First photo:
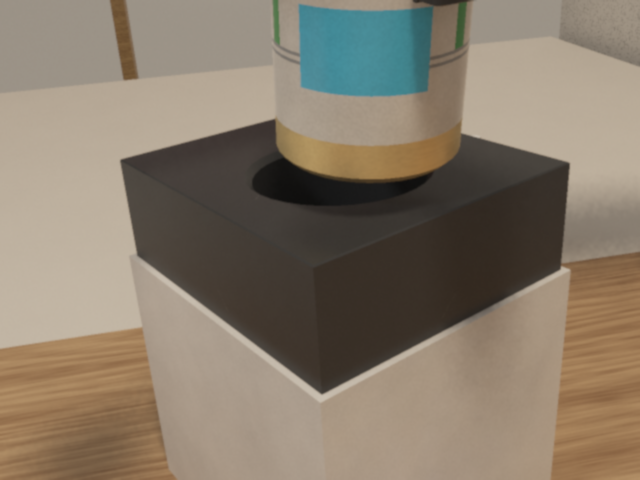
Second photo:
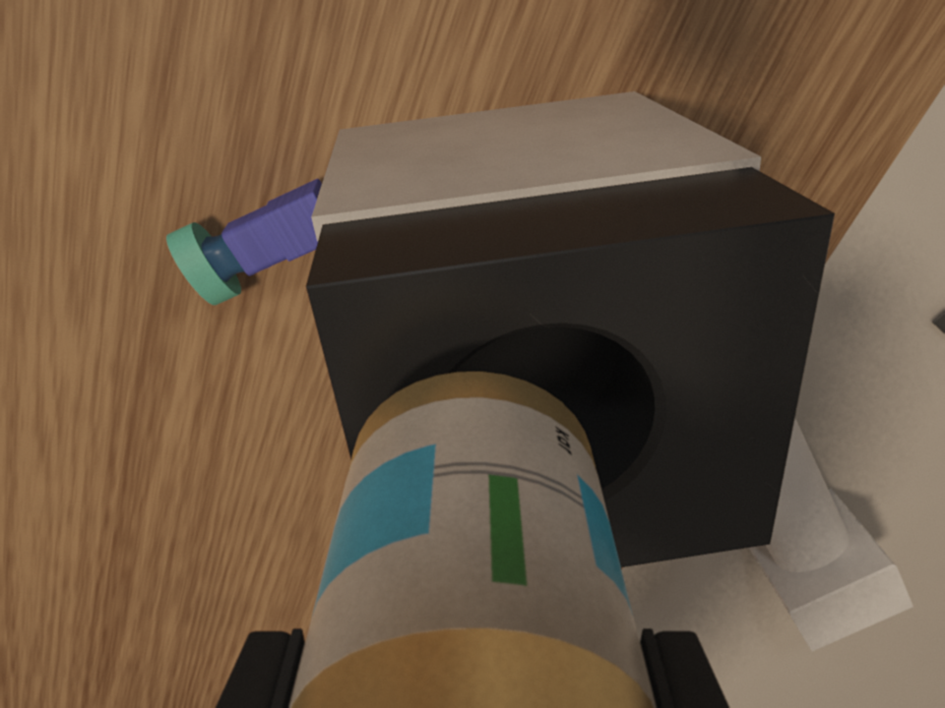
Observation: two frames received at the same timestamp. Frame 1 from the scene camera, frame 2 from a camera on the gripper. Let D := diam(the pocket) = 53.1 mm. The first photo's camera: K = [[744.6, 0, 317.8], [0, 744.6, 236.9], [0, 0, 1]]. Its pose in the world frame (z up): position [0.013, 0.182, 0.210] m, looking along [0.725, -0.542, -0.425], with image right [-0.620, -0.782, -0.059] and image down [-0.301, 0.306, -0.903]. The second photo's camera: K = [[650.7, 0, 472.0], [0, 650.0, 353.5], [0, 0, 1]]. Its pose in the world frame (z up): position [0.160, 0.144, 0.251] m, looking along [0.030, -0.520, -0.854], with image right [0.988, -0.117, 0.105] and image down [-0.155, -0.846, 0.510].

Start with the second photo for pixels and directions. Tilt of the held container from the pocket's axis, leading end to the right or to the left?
right

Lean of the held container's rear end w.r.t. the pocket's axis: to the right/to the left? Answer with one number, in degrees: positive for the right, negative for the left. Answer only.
-6
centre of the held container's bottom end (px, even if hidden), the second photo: (472, 466)
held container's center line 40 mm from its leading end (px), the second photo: (472, 632)
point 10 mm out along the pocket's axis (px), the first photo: (337, 137)
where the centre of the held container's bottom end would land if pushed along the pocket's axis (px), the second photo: (466, 430)
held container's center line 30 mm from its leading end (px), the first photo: (370, 36)
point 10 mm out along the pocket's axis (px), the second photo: (554, 460)

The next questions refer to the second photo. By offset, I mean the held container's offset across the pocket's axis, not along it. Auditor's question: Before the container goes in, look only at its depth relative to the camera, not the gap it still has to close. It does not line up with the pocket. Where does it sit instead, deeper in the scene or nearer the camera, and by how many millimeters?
Nearer the camera, 5.8 mm

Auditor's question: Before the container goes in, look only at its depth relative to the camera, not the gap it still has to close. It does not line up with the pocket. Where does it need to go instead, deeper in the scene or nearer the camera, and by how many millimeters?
Deeper in the scene, 5.8 mm
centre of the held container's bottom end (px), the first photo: (367, 145)
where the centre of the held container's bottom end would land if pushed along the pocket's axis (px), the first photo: (368, 187)

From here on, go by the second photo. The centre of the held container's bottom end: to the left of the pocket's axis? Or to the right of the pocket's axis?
left
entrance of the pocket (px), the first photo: (338, 169)
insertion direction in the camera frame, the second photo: [-0.11, -0.51, 0.85]
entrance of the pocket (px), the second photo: (545, 432)
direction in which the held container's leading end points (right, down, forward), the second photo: [0.00, -0.50, 0.86]

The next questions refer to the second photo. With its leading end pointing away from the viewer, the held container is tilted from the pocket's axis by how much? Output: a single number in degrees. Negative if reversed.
2

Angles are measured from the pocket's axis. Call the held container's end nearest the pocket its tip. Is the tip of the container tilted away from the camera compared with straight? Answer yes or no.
yes
